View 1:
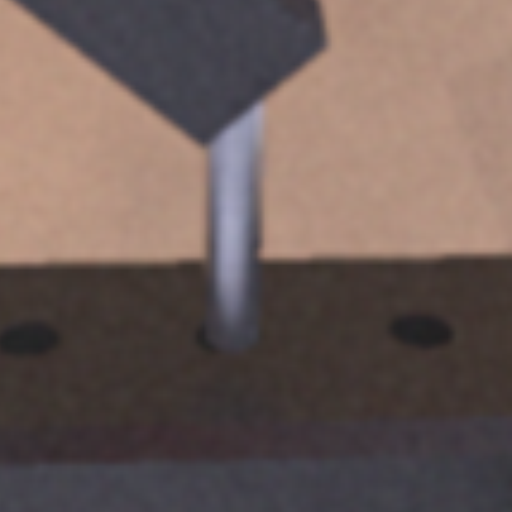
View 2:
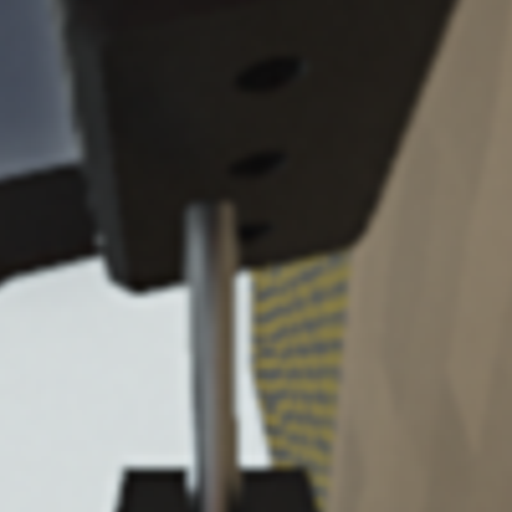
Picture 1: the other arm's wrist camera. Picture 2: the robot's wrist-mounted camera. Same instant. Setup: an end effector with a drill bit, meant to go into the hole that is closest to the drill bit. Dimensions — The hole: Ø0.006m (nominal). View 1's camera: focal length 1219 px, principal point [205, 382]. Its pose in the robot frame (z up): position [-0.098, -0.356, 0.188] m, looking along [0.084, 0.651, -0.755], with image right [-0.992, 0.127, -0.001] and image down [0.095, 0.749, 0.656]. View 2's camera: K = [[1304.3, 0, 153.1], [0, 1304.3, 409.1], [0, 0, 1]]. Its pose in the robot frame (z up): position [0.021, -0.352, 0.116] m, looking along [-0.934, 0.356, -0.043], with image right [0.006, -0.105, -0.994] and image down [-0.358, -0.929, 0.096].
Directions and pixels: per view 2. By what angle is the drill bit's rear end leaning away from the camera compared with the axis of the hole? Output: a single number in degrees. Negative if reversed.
-3
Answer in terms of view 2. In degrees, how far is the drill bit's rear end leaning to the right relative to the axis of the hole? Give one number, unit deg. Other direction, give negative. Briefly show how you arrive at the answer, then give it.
Leading end at [211, 206]
30 mm back along its center line: [214, 507]
If it were straight, that would be at [285, 500]
The difference has a component of 69.5 px to the left
At about 10.75 px/mm, that's 69.5 / 10.75 = 6.5 mm
Its rear end leans asin(6.5 / 30) = 13° that way, so its leading end points to the right
Answer: -13
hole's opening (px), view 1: [226, 333]
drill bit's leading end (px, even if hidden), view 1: [232, 336]
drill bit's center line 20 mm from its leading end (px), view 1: [234, 153]
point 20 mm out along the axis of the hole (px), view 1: [228, 134]
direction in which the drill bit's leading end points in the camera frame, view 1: [0.01, 0.68, 0.73]
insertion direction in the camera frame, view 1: [0.00, 0.83, 0.56]
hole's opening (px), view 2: [256, 166]
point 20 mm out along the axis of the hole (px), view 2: [306, 356]
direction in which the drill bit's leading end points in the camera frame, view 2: [0.00, -0.97, 0.25]
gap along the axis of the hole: 3.0 mm
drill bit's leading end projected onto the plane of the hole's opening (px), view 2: [205, 178]
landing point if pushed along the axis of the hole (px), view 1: [231, 364]
